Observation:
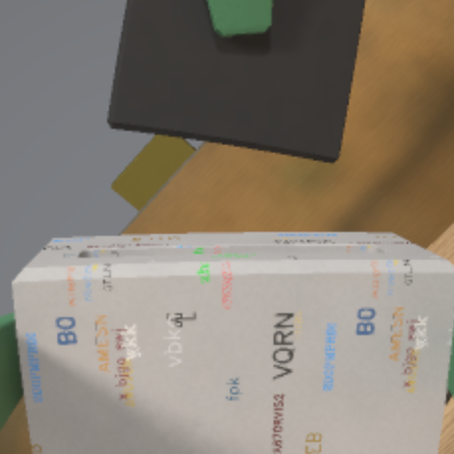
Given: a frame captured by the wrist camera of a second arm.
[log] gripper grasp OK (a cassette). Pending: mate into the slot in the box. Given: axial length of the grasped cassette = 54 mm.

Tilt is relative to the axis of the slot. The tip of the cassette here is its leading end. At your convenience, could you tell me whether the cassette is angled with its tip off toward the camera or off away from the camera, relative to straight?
Toward
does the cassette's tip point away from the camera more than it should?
no
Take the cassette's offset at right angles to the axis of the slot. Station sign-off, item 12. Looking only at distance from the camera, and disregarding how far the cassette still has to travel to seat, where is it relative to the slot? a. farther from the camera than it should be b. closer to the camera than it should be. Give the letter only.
a
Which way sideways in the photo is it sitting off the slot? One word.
left
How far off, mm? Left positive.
2 mm
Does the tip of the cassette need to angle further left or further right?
Further right
